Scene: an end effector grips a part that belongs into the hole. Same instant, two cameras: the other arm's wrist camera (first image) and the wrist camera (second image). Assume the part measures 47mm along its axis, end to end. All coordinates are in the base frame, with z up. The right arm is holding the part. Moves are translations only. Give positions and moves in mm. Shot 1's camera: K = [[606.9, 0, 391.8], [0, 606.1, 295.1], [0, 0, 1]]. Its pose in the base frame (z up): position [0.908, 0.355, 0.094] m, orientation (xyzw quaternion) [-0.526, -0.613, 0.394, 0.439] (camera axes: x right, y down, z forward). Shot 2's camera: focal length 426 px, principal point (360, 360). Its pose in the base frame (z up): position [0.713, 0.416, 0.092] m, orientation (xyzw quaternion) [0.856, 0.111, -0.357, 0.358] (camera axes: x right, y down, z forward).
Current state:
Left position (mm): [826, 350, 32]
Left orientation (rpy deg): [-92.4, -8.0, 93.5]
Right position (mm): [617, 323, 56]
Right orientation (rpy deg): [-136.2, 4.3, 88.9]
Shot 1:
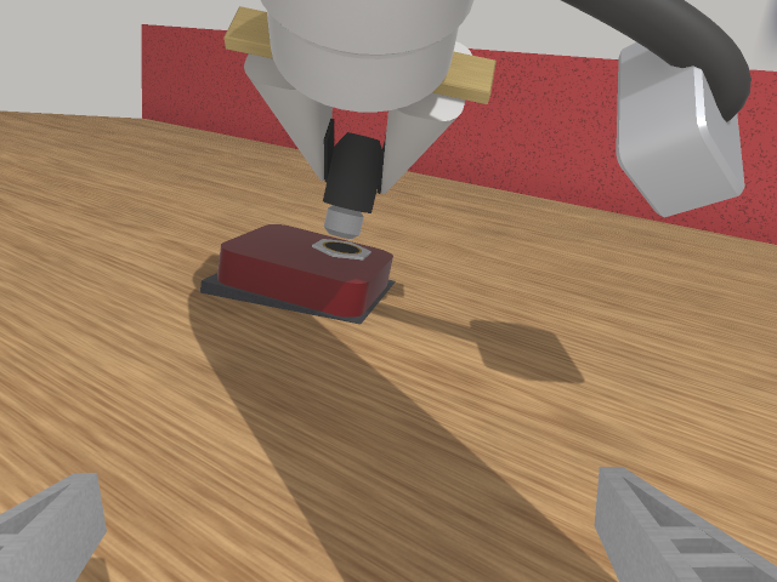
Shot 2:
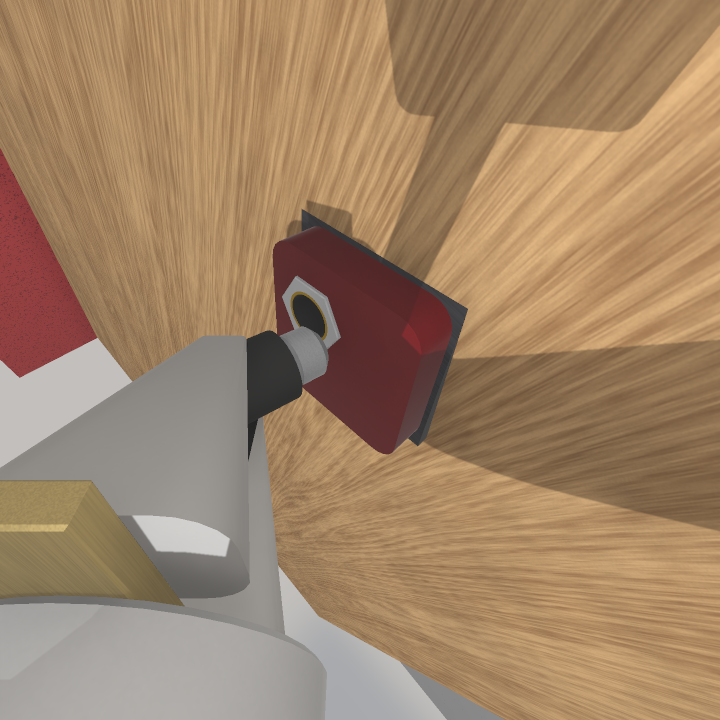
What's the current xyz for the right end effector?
[617, 323, 56]

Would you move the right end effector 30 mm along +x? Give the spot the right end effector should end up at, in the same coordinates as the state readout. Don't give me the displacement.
[647, 323, 56]

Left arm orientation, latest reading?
[-92.4, -8.0, 93.5]
